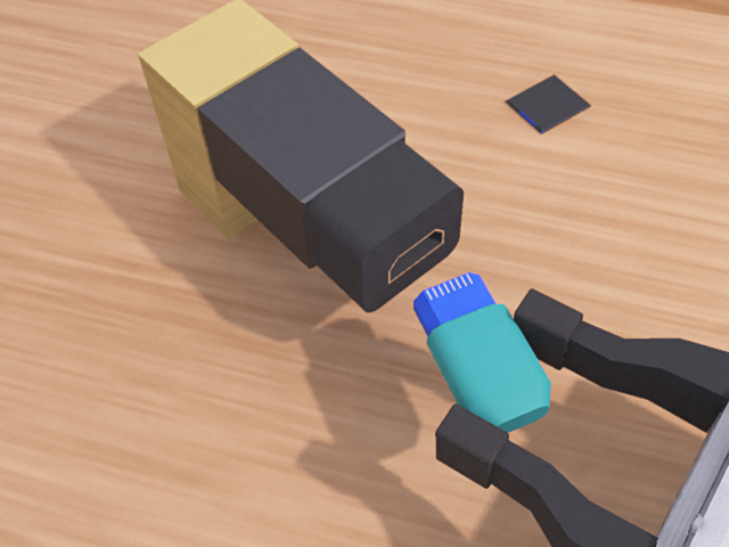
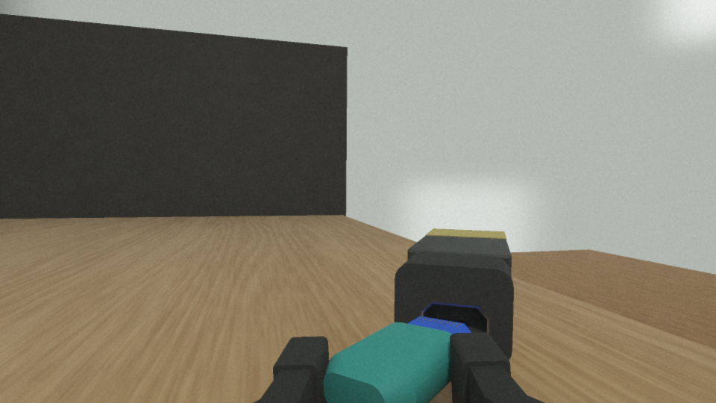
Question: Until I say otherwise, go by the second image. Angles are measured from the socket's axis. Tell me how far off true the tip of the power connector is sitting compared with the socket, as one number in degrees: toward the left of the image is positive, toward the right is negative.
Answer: -18°
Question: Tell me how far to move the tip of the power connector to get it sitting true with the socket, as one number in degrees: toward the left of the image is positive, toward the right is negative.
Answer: 18°
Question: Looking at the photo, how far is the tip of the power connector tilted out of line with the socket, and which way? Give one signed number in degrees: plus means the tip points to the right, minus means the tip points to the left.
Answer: 18°
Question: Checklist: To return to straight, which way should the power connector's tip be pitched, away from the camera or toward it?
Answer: The tip should be pitched 6° away from the camera.
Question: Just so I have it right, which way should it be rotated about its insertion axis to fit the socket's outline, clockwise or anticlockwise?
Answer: Clockwise
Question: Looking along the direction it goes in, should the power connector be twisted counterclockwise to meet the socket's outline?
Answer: No.
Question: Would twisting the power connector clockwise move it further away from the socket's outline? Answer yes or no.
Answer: No
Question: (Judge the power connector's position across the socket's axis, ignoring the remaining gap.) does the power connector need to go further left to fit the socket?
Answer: no
